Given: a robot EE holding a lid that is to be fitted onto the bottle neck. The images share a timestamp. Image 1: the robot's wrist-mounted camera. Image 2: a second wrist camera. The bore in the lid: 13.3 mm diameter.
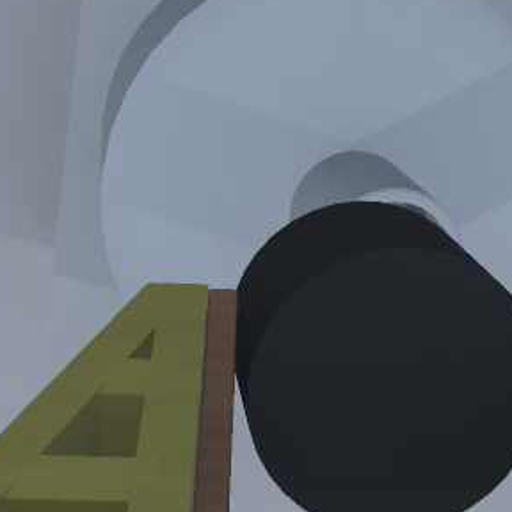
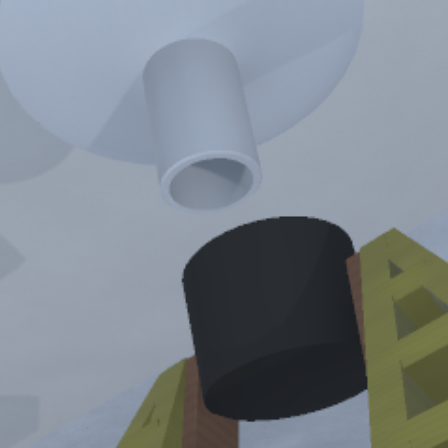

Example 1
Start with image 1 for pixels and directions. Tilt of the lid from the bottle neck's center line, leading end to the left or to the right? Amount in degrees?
1 deg right
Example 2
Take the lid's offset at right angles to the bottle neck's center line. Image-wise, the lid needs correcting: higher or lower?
Higher
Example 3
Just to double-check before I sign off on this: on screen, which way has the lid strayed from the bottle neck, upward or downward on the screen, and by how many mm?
Downward, 1 mm
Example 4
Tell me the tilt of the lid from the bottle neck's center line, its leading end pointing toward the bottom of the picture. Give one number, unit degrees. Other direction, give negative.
1
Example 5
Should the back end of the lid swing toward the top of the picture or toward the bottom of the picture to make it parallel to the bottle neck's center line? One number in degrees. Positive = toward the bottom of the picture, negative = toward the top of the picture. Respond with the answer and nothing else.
1
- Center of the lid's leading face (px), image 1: (357, 327)
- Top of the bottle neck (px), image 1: (392, 261)
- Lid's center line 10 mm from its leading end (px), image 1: (386, 377)
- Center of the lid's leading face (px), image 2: (267, 265)
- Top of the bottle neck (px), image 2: (211, 185)
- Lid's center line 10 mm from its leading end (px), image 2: (289, 355)
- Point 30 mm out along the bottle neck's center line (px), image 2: (260, 443)
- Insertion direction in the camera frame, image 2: [-0.18, -0.88, 0.45]
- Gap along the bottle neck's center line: 13 mm
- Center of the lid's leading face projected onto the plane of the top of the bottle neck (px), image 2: (244, 158)
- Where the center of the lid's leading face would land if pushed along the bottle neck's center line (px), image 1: (324, 274)
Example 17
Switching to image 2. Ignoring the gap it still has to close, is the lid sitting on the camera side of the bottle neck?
Yes
